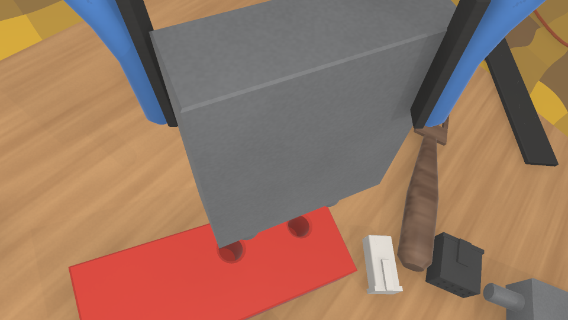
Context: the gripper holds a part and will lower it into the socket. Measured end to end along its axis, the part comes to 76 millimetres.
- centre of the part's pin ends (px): (287, 211)
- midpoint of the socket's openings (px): (266, 236)
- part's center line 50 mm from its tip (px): (301, 121)
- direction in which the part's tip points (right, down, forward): [-0.05, 0.49, 0.87]
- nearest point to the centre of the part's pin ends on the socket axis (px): (287, 212)
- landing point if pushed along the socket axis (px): (267, 235)
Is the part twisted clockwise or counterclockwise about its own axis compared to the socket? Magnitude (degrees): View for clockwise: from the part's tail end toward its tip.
0°
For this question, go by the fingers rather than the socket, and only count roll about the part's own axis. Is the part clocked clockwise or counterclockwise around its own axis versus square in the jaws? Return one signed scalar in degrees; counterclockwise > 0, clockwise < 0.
24
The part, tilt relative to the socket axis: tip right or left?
right
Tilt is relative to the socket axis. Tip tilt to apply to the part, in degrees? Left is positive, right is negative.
+14°
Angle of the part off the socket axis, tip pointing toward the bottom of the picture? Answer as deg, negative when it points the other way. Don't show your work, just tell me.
2
